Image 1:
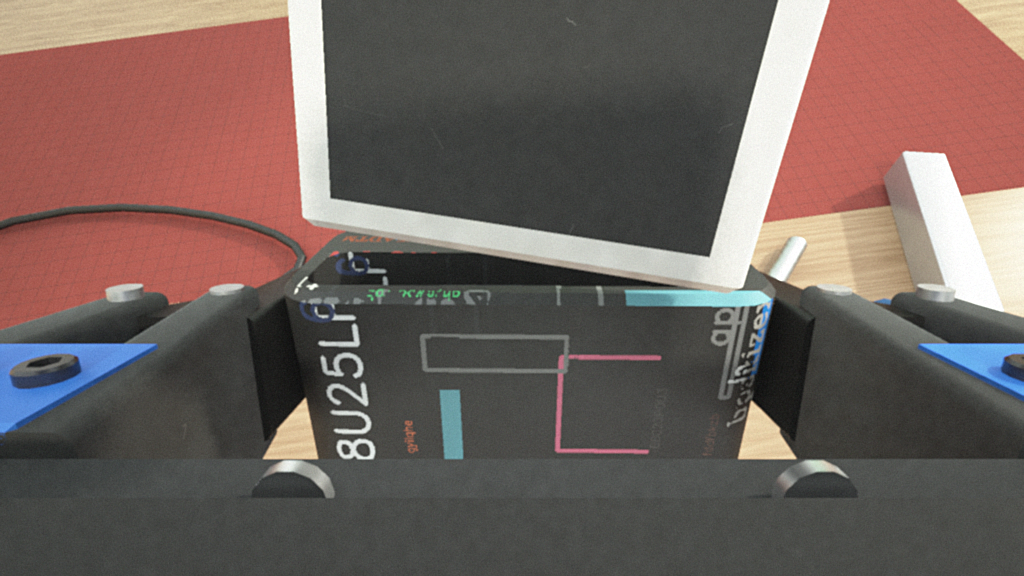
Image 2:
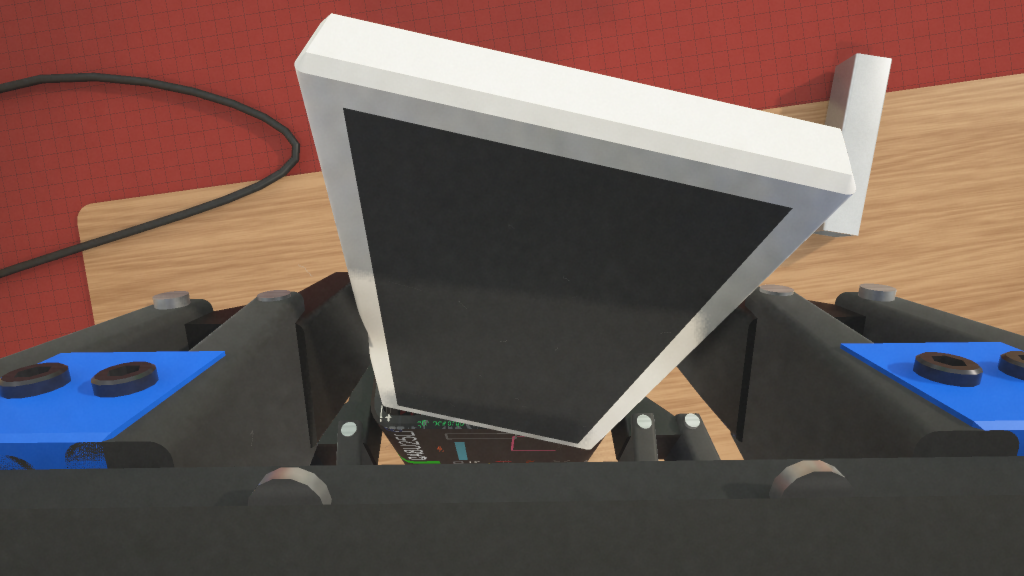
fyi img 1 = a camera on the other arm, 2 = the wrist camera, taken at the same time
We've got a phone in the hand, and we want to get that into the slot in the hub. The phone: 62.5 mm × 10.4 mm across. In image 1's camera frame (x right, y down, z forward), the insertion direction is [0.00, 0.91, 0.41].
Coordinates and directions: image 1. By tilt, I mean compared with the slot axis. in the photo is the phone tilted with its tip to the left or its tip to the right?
left
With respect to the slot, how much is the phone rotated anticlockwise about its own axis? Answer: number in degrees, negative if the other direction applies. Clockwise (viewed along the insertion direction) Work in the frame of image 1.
-11
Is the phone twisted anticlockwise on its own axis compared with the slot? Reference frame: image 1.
No
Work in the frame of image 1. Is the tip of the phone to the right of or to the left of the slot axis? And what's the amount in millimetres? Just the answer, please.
0.3 mm left
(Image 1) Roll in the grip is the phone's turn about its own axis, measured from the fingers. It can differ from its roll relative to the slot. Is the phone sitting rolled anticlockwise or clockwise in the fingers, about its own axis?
Clockwise
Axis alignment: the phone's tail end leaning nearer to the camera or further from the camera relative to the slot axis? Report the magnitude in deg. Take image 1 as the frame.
0 degrees
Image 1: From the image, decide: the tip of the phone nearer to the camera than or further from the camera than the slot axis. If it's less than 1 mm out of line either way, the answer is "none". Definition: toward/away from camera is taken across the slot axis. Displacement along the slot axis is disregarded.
Nearer
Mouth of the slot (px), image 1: (515, 268)
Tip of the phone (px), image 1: (513, 249)
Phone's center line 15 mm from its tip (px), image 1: (524, 145)
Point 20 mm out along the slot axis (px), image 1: (515, 145)
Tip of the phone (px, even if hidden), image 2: (490, 412)
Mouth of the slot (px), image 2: (490, 391)
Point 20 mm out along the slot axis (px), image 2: (490, 367)
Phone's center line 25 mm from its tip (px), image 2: (499, 381)
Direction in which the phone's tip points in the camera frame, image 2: [-0.13, 0.52, 0.85]
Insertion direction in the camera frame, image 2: [-0.03, 0.51, 0.86]
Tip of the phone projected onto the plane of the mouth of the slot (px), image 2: (490, 418)
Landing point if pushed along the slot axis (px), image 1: (513, 289)
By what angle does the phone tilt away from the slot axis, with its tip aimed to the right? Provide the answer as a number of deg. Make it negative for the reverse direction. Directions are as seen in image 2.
-6
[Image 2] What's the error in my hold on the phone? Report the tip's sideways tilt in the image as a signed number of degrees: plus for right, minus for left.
-6°
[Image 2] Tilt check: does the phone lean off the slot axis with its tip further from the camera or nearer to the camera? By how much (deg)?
0 degrees
